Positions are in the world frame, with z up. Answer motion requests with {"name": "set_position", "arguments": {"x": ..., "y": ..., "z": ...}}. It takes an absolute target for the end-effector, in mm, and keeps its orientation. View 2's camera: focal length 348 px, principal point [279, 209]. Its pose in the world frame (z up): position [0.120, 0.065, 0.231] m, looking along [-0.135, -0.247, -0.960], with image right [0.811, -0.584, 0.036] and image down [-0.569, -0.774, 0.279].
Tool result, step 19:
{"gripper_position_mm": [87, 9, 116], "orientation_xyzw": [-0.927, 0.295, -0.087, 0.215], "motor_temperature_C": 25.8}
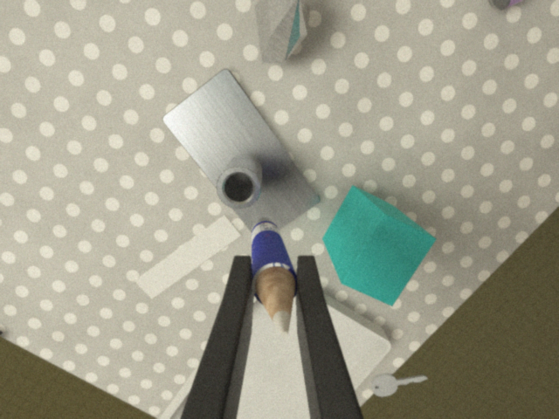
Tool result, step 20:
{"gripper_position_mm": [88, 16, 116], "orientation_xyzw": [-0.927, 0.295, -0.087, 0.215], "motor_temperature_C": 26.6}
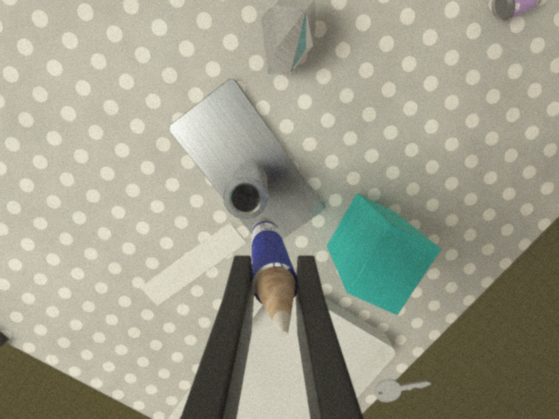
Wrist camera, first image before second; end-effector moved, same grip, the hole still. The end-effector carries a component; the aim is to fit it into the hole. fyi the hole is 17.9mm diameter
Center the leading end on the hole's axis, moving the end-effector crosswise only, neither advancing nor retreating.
{"name": "set_position", "arguments": {"x": 89, "y": 37, "z": 116}}
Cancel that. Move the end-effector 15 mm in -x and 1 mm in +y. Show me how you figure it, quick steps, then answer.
Now at [88, 16, 116]
Move by [-15, 1, 0]
x: 88 - 15 = 73
y: 16 + 1 = 17
z: 116 + 0 = 116
Final answer: {"name": "set_position", "arguments": {"x": 73, "y": 17, "z": 116}}
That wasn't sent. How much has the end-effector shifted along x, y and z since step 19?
[1, 7, 0]
